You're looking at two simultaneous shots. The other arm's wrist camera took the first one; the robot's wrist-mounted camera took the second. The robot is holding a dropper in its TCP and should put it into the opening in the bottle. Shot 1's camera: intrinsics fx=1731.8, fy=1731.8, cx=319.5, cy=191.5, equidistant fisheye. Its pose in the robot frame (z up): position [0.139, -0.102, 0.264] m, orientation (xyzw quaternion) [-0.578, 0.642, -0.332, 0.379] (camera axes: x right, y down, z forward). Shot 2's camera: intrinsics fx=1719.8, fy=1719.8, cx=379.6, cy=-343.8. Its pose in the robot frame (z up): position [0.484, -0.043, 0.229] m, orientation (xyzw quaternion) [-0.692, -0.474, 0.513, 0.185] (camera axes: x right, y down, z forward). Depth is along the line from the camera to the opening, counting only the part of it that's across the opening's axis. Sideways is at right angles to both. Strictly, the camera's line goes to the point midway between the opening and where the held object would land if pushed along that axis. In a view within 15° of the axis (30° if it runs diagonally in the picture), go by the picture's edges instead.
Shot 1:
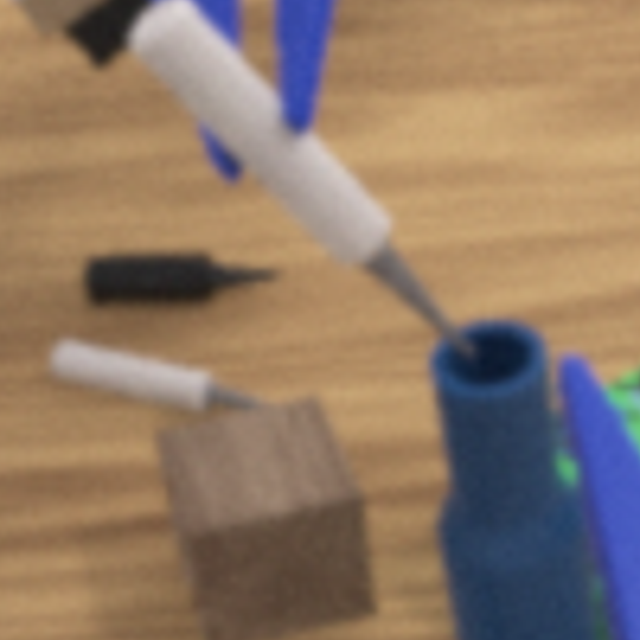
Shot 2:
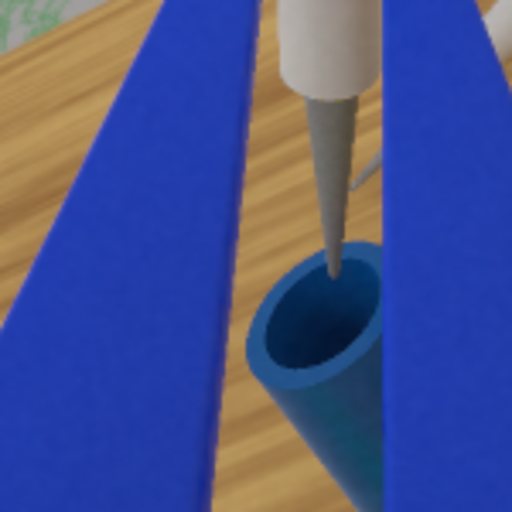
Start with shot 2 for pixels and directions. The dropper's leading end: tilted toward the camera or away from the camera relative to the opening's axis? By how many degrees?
15 degrees away
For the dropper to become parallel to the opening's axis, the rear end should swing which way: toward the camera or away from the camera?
away
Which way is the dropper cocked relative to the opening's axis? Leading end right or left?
left
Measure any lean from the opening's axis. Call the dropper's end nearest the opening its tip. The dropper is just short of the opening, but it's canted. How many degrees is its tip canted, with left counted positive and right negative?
+24°
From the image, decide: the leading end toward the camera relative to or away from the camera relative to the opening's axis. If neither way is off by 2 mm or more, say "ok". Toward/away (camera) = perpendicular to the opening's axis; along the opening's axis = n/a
ok
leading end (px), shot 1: (469, 353)
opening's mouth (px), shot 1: (488, 357)
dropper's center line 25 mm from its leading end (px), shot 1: (370, 248)
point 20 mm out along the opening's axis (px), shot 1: (473, 253)
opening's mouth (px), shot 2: (322, 312)
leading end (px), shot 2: (334, 273)
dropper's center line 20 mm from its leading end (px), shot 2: (332, 123)
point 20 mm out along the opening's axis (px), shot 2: (225, 179)
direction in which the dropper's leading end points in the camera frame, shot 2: [0.00, 0.90, 0.43]
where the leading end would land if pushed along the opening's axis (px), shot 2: (346, 291)
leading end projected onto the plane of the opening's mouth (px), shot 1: (471, 366)
